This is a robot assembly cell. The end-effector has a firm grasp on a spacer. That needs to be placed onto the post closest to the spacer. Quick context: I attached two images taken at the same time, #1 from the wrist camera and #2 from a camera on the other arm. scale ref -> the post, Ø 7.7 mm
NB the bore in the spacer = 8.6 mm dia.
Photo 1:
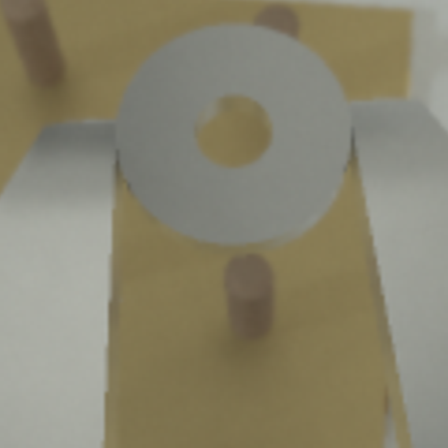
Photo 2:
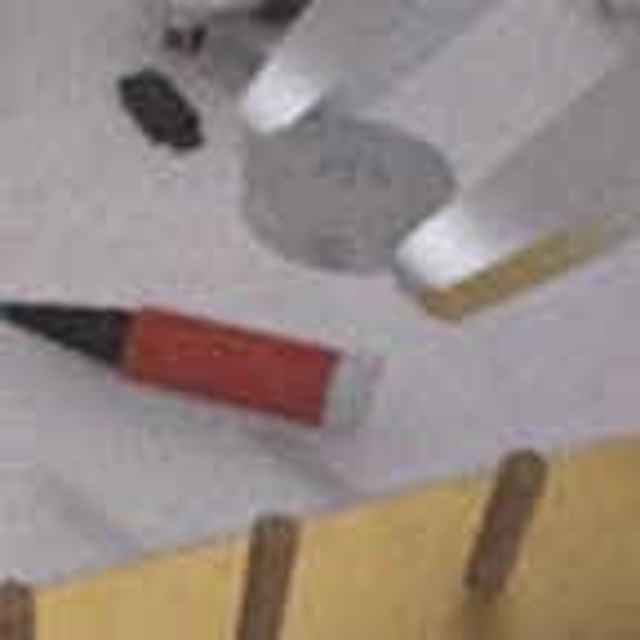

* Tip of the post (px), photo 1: (248, 272)
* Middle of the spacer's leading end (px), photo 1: (234, 146)
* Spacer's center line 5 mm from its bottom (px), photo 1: (233, 131)
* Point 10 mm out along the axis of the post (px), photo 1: (247, 254)
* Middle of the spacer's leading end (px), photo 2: (342, 212)
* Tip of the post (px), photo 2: (277, 523)
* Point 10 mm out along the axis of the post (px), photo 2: (285, 478)
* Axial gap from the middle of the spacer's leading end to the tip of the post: 57.3 mm
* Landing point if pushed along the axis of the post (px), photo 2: (285, 523)
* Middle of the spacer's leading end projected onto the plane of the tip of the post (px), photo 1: (244, 279)
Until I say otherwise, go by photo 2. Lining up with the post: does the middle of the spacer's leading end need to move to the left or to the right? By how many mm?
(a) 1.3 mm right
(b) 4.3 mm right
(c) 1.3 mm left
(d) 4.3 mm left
c
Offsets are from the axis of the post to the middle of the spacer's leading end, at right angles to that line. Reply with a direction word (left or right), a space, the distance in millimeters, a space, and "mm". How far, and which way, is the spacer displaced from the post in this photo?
right 1.3 mm
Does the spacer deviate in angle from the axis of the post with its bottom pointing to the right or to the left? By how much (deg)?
Left, 2°
